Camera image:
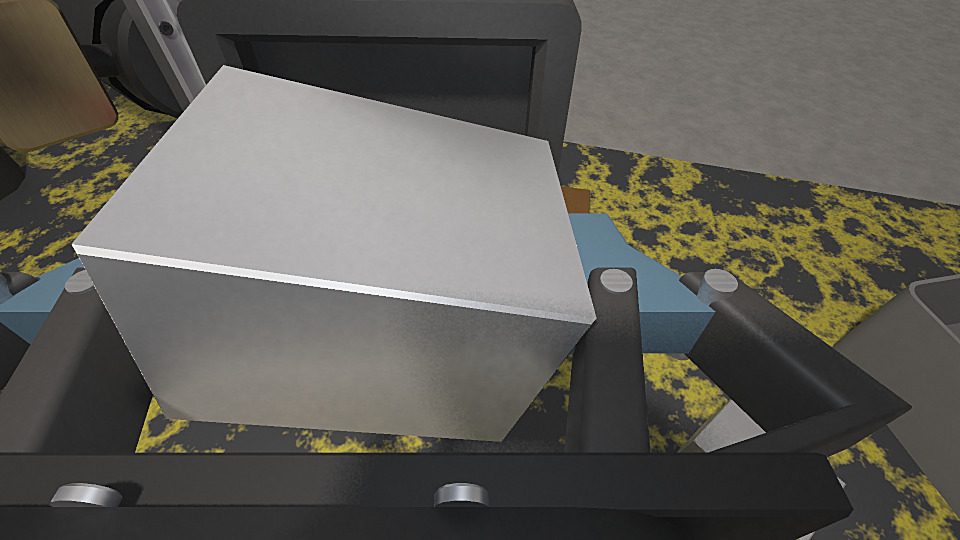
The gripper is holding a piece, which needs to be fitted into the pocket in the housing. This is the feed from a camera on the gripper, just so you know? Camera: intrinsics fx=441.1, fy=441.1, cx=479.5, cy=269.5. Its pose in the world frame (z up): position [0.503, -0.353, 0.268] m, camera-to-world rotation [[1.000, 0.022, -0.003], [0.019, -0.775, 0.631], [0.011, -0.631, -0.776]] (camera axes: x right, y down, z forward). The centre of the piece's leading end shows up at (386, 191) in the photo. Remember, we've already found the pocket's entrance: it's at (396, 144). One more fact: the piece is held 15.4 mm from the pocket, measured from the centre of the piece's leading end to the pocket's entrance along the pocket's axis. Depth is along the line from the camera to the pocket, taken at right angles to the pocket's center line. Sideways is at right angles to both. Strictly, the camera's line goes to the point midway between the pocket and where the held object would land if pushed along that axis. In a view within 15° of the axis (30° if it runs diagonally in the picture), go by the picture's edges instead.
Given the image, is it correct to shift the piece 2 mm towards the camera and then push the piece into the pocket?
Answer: No. Swing the piece's rear end 4 deg left, pivoting on its leading end. Roll it 15 deg counterclockwise, as seen from its rear end. Then make that move, and slide it straight in.
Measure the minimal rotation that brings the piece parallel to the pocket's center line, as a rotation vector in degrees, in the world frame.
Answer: [-1, 0, -3]
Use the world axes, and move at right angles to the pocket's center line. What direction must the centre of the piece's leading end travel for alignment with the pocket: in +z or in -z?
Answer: +z
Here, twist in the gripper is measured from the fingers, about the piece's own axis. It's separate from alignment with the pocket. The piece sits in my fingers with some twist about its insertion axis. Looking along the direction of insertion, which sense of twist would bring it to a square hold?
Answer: Counterclockwise
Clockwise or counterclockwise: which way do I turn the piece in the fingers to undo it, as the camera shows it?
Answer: counterclockwise
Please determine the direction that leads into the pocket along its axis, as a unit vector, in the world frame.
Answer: [0.00, 1.00, -0.08]
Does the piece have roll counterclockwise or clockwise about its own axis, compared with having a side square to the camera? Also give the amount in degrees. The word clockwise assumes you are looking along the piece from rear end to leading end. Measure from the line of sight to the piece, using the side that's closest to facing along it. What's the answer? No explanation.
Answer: 1 deg counterclockwise
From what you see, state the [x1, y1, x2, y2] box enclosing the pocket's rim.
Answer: [229, 44, 536, 218]
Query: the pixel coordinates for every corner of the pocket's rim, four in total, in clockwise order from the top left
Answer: (229, 44), (536, 50), (520, 218), (293, 214)
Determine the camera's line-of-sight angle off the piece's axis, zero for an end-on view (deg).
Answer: 38
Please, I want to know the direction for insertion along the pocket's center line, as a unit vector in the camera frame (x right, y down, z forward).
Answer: [0.02, -0.72, 0.69]
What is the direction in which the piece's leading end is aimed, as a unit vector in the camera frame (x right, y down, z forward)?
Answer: [-0.04, -0.73, 0.68]
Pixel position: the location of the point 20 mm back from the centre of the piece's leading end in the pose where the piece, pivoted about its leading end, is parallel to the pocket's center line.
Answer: (367, 257)
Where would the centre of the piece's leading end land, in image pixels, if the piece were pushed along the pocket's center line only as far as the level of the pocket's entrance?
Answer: (396, 152)
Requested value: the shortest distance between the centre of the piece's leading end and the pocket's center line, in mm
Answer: 2
